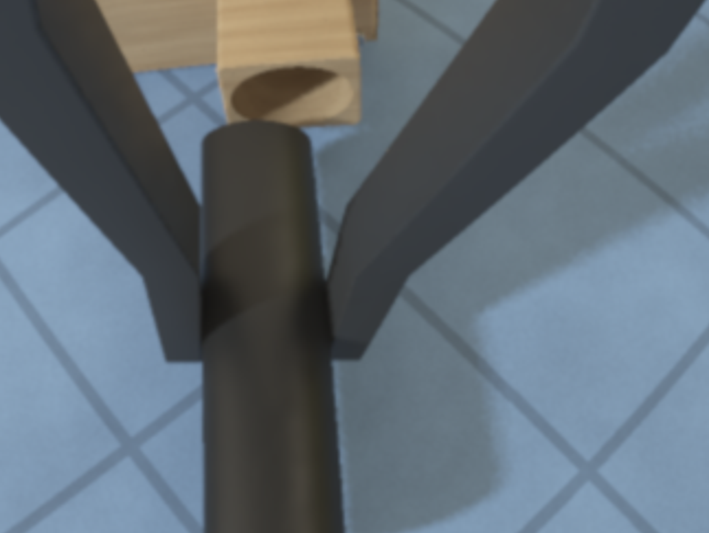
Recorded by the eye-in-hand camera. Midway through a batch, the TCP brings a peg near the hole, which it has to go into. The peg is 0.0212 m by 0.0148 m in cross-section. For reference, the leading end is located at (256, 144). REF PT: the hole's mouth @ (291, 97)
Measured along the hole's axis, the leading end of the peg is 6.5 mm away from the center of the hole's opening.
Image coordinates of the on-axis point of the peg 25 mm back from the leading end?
(262, 258)
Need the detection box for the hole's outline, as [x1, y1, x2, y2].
[230, 66, 352, 126]
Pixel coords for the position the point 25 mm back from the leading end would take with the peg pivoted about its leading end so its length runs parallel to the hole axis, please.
(260, 258)
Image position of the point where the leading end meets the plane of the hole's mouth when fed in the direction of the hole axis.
(255, 119)
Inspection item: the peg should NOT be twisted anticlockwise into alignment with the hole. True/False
False
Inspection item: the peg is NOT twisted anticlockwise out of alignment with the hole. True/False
True
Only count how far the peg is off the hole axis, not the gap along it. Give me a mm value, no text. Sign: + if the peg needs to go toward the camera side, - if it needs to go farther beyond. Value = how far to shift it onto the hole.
5.9
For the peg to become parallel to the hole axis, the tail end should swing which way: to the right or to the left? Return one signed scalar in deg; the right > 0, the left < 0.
-1
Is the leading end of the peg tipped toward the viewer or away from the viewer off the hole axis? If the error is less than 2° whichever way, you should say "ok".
ok
